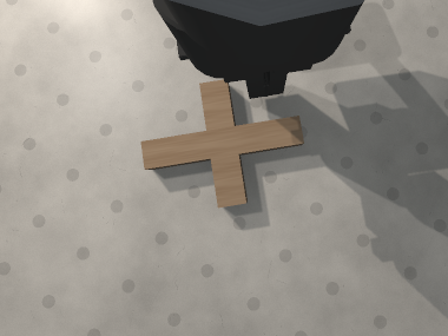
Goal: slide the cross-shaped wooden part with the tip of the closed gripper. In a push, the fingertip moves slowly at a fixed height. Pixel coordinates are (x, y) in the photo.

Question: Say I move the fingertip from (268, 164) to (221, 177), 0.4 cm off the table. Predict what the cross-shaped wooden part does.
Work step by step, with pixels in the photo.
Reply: In the photo, it goes mostly left.
The center of mass is at (224, 143).
The push's line passes below the center of mass.
Pushing left, below the center of mass, turns it clockwise.
Answer: It slides, and turns clockwise by about 25° (seen from above).
